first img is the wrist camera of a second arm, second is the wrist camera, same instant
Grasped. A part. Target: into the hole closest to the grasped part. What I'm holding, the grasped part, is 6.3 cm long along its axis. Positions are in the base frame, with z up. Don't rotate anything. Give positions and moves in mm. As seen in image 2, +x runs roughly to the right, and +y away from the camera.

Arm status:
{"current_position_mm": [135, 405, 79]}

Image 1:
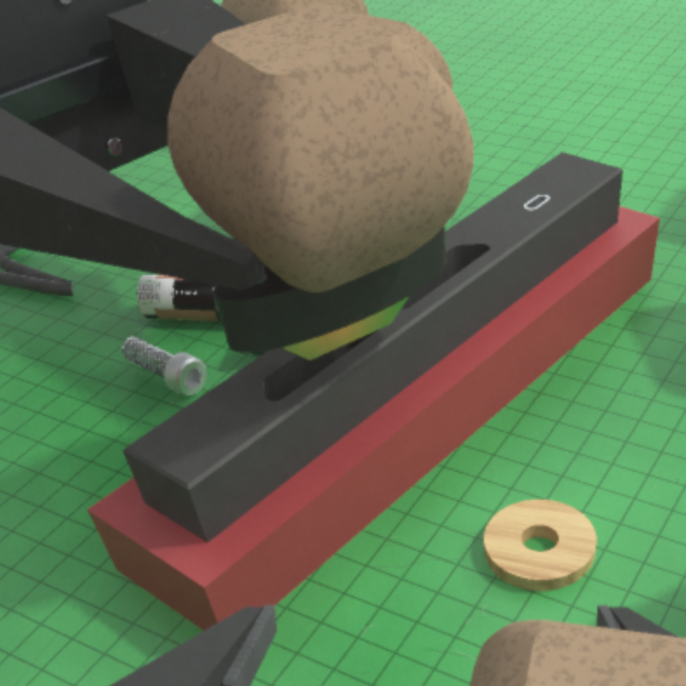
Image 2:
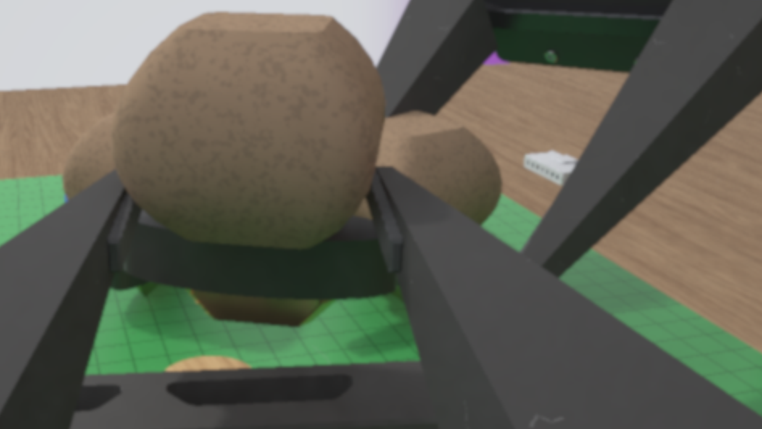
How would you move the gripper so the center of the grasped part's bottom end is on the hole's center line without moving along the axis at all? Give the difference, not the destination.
[0, -12, 0]
